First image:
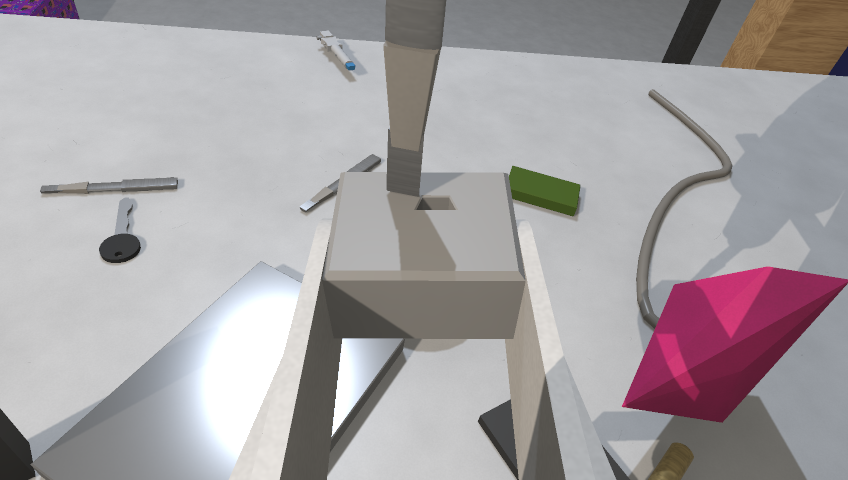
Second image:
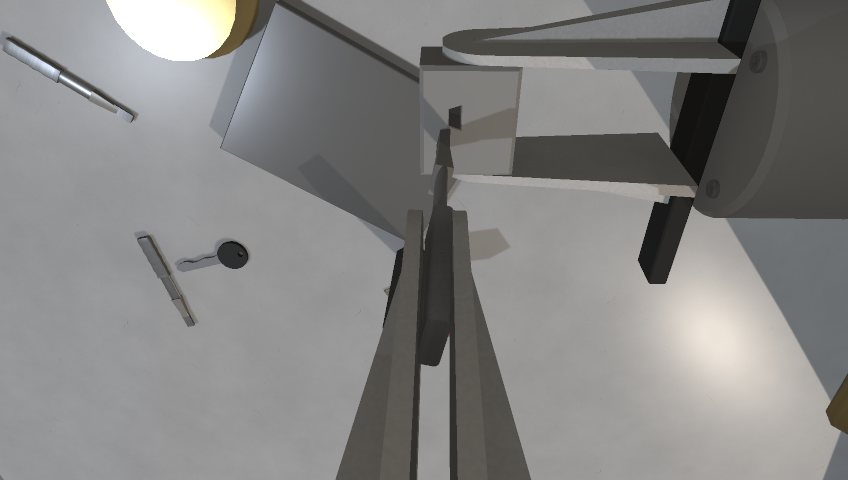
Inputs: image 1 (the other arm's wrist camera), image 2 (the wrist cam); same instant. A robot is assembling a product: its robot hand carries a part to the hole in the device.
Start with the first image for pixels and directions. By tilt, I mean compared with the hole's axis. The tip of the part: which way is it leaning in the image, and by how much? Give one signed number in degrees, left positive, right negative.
4.0°

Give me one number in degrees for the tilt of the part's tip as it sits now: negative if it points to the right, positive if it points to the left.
+4.0°

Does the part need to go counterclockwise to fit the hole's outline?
Yes

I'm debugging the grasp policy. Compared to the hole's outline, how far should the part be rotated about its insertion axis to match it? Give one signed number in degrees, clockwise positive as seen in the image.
-12.2°

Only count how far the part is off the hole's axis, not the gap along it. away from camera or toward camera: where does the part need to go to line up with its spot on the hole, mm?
toward camera, 2.9 mm

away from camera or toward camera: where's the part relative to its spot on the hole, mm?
away from camera, 2.9 mm

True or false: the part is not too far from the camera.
False

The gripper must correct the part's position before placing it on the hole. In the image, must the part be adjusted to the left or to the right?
To the right

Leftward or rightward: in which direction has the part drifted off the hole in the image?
Leftward
